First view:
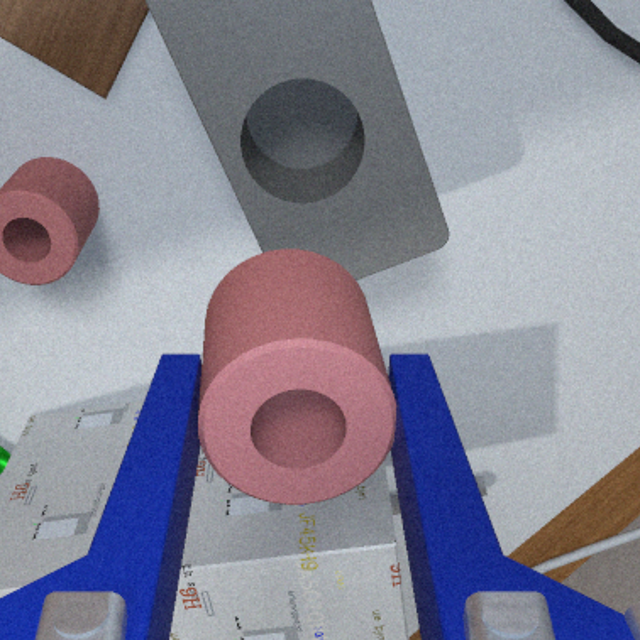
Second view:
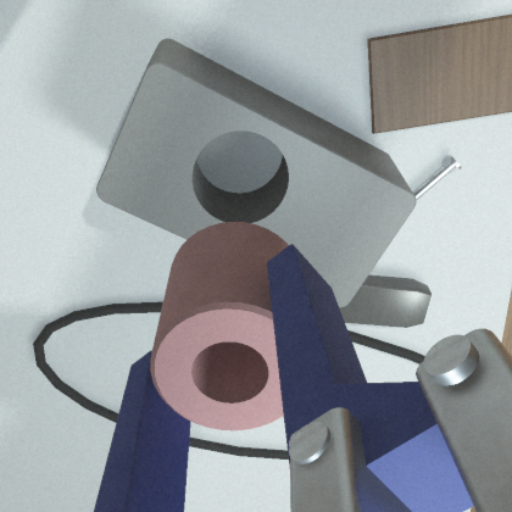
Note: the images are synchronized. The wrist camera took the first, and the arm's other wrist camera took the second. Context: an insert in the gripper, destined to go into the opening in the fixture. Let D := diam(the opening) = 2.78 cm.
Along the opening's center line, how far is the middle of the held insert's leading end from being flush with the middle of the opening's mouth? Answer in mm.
76 mm

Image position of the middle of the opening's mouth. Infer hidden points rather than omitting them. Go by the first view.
(302, 143)

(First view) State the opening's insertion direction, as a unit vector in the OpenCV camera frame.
[0.00, -0.54, 0.84]

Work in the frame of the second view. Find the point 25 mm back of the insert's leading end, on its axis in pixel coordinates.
(230, 360)

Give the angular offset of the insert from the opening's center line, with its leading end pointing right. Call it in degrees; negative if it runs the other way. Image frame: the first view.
-3

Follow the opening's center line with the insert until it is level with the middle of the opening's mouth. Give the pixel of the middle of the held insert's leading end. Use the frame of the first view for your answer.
(290, 171)

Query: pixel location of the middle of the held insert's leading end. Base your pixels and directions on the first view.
(287, 326)

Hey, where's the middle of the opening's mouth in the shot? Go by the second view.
(240, 179)

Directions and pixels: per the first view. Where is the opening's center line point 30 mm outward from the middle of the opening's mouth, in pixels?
(303, 186)

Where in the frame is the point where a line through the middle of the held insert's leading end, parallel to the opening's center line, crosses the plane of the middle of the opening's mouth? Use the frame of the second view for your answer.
(233, 156)

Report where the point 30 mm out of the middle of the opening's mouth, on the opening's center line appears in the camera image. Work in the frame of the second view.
(242, 220)

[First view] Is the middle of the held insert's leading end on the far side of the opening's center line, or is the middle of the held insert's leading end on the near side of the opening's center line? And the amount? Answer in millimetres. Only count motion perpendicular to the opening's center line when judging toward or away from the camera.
far side, 6 mm

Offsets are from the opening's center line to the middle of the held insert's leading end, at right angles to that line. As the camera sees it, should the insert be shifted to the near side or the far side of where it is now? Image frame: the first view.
the near side

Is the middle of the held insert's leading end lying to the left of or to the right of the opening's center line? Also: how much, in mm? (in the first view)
left, 3 mm

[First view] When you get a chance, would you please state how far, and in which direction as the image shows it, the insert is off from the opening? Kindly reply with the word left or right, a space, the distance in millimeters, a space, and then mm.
left 3 mm

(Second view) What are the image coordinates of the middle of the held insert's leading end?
(235, 282)

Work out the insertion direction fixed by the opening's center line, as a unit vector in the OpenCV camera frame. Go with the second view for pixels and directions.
[0.00, -0.53, 0.85]

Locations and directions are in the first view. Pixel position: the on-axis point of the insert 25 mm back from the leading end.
(297, 415)
